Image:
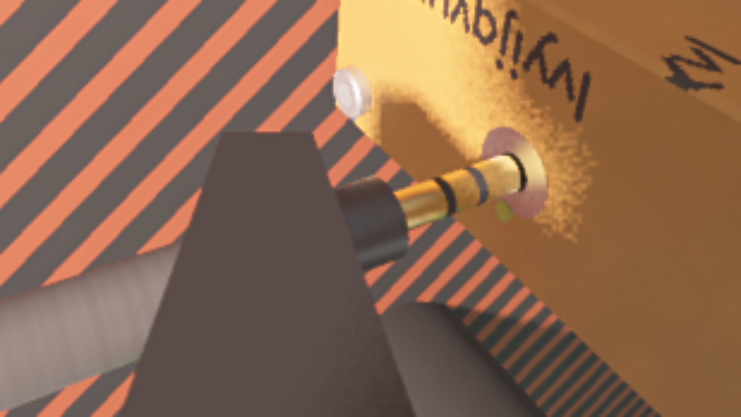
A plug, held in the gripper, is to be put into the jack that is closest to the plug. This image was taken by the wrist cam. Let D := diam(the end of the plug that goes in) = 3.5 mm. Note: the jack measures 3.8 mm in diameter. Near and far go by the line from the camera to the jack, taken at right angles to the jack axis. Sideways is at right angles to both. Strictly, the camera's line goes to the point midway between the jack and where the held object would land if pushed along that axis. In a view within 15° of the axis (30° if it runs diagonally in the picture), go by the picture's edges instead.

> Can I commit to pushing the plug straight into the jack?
Yes. It's lined up and straight, so push it straight in.

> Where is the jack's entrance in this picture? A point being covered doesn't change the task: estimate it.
(513, 171)

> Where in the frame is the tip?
(511, 172)

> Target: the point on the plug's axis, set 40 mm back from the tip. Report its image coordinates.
(88, 323)

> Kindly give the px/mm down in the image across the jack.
11.1

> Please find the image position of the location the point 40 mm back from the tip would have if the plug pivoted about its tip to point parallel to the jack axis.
(88, 325)

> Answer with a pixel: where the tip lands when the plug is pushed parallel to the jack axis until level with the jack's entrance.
(513, 171)
